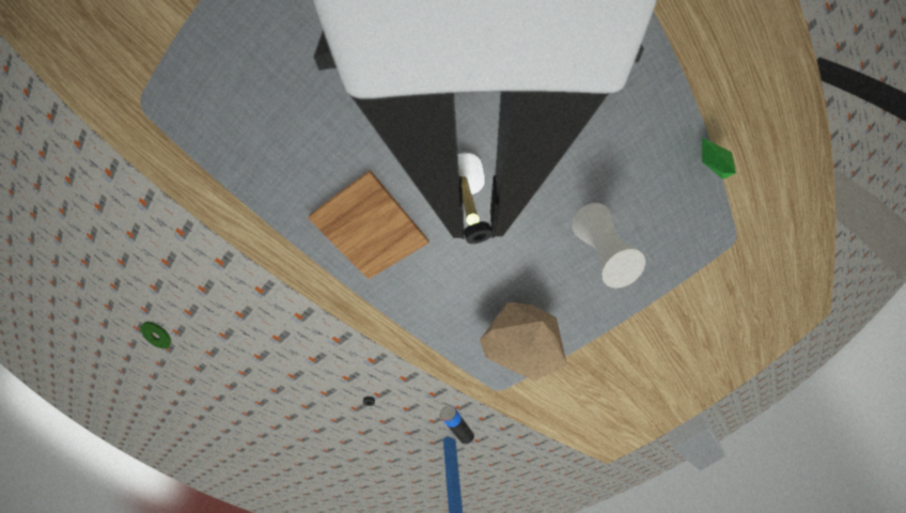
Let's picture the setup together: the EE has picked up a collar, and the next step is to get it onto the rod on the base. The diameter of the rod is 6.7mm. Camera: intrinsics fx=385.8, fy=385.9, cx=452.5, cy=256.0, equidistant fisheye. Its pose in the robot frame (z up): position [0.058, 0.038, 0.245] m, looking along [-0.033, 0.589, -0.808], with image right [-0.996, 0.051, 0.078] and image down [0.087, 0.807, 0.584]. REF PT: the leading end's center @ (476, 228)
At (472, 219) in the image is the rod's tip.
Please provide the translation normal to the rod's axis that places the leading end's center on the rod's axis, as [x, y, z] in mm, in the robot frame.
[-0.5, 7.6, 0.0]
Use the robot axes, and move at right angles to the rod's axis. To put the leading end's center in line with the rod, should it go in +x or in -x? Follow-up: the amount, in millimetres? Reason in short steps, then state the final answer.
Move right ≈ -0.9 mm, along [-0.98, -0.18, 0.00]
Move away from the camera ≈ 7.6 mm, along [-0.18, 0.98, 0.00]
x: -0.9 × -0.98 + 7.6 × -0.18 = -0.5 mm
Answer: -x, 0.5 mm
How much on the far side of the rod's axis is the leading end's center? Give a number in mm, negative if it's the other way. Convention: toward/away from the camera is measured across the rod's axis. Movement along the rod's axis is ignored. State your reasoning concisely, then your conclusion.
Leading end at (476, 228), rod at (472, 219)
Gap along the axis ≈ 21.4 mm
Pushed straight on, it lands at (471, 207)
Its miss has a component of 11.7 px towards the camera
Scale that way ≈ 1.55 px/mm
Offset = 11.7 / 1.55 = 7.5 mm
Answer: -7.5
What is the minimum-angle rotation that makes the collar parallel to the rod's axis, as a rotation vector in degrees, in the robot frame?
[31, 10, 0]
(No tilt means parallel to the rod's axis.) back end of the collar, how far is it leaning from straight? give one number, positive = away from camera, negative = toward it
+32°
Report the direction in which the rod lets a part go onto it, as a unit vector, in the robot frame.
[0.00, 0.00, -1.00]
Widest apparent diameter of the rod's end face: 12 px
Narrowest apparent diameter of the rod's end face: 10 px
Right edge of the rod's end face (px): (478, 218)
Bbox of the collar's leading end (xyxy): [463, 221, 489, 234]
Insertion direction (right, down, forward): [-0.08, -0.58, 0.81]
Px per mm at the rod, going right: 1.8
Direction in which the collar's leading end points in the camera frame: [-0.25, -0.89, 0.38]
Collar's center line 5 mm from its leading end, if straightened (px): (477, 233)
